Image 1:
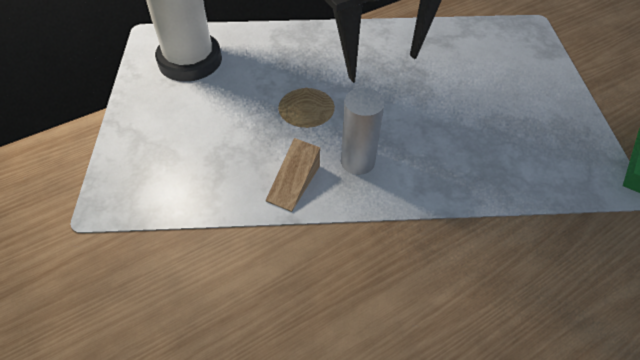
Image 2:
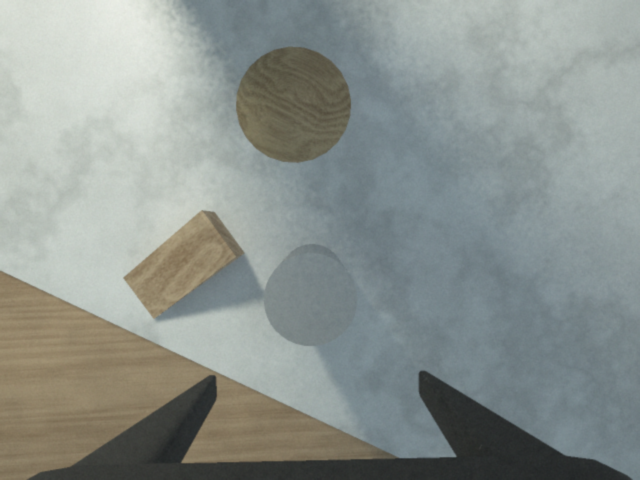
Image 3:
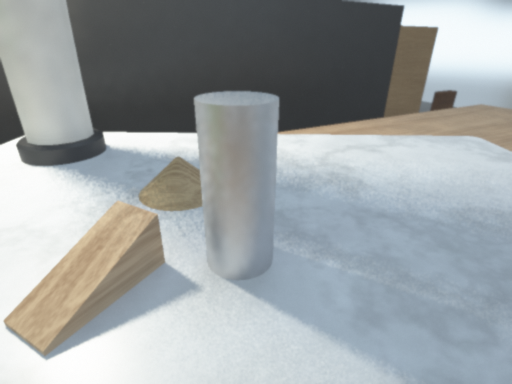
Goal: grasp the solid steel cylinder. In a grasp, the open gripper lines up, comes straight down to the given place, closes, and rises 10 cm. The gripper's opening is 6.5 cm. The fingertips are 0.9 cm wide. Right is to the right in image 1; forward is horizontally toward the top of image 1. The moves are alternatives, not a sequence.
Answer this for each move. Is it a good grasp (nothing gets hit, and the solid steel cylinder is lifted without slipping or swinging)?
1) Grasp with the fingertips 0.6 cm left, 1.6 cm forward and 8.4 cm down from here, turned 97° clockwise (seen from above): Yes.
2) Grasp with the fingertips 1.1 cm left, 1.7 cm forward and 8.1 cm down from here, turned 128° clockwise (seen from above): Yes.
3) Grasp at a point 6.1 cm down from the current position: No.
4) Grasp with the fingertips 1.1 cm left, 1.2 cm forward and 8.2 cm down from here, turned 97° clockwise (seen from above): Yes.
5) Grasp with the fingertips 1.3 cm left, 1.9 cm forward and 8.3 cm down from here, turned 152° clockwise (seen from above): Yes.
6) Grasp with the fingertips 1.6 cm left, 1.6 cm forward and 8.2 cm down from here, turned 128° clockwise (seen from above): Yes.
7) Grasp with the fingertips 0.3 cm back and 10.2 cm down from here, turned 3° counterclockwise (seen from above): No.
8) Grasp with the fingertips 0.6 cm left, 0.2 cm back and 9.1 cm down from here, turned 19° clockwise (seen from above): No.
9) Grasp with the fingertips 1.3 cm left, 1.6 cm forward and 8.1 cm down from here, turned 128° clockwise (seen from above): Yes.
